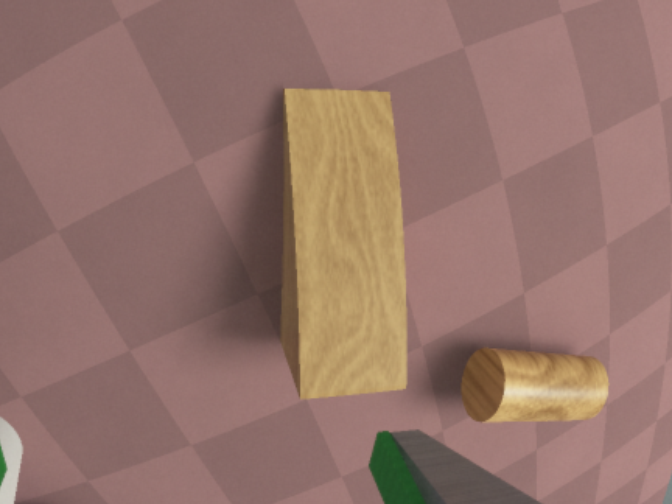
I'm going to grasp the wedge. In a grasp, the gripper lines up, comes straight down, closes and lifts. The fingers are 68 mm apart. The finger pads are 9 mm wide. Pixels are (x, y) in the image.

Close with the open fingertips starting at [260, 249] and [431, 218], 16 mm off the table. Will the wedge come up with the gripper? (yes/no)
yes
